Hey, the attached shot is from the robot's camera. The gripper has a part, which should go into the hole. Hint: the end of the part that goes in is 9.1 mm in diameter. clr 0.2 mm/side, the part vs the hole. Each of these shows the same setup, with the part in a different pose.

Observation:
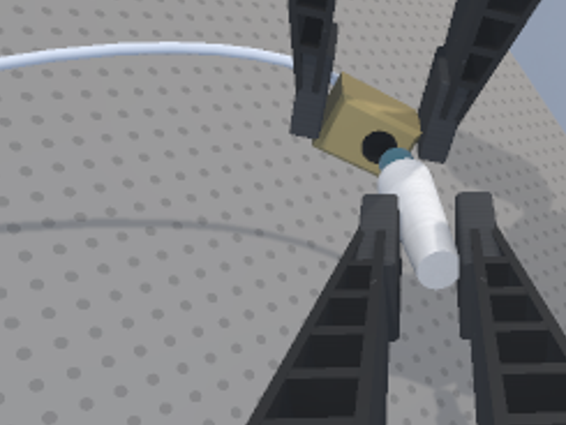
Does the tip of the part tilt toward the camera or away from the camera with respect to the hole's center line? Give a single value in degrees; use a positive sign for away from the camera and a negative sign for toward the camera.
+2
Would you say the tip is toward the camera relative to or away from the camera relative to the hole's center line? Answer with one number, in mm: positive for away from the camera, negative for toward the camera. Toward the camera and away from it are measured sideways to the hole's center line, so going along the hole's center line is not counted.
+2.9
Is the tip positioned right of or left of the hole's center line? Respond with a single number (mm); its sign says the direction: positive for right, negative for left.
+3.6
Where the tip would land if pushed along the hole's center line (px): (394, 155)

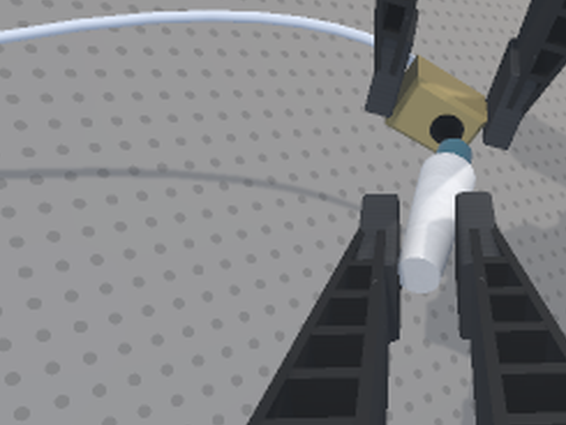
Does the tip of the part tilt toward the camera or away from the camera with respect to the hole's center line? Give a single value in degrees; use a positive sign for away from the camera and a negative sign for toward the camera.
+1
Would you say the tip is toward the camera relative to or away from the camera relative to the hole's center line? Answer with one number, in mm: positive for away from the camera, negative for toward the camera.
-1.1
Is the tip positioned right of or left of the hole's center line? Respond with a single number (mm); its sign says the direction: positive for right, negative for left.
+1.6
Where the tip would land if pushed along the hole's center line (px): (452, 125)

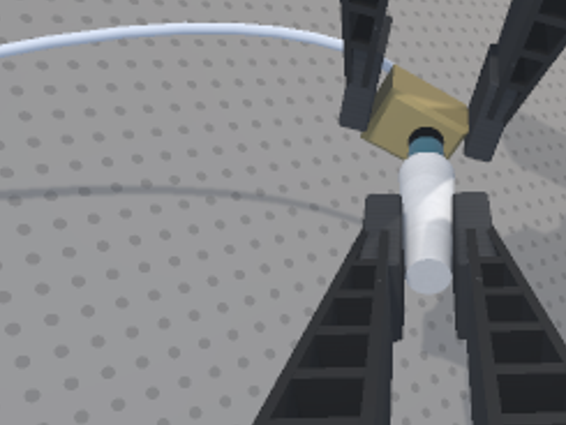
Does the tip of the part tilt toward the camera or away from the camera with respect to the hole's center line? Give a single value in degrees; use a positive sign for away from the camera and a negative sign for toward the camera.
0
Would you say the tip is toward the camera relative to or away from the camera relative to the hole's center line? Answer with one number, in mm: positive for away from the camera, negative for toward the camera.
0.0
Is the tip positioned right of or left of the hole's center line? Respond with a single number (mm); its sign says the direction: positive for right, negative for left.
0.0
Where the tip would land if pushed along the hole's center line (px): (426, 142)

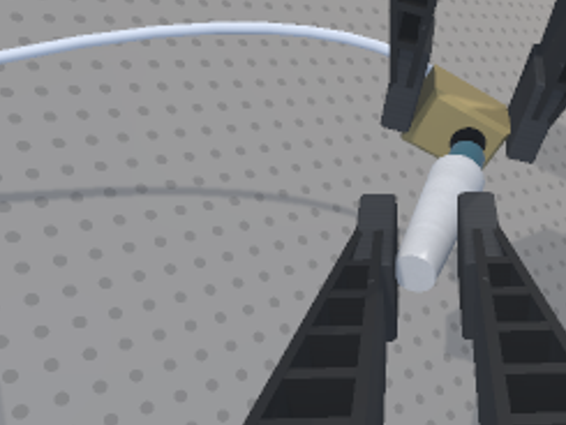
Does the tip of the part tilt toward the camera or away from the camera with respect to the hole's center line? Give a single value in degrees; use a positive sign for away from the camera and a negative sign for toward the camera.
+3
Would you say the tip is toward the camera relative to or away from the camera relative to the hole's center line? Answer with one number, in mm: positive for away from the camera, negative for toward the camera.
+1.4
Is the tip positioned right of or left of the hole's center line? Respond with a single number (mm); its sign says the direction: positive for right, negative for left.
-0.4
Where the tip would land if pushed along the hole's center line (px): (466, 148)
